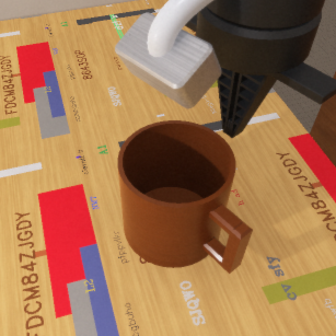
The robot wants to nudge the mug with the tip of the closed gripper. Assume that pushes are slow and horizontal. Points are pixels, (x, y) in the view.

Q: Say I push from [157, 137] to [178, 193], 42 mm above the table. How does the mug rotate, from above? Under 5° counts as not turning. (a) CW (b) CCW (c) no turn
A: c
